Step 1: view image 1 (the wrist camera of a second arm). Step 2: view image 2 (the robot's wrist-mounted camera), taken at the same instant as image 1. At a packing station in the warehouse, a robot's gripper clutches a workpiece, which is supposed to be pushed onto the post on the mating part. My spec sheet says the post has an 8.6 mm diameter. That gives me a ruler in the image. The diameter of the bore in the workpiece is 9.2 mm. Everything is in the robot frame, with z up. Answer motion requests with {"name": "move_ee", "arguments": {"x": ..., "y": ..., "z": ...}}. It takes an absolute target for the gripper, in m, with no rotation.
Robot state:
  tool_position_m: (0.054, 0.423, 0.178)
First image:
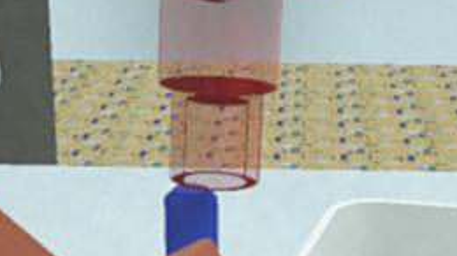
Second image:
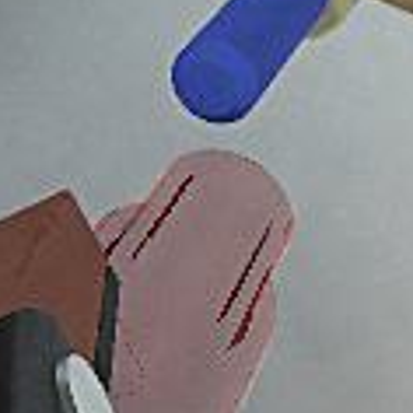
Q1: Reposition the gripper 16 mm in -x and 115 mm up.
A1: {"name": "move_ee", "arguments": {"x": 0.038, "y": 0.423, "z": 0.293}}
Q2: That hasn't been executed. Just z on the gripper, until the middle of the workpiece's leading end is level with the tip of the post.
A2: {"name": "move_ee", "arguments": {"x": 0.054, "y": 0.423, "z": 0.174}}
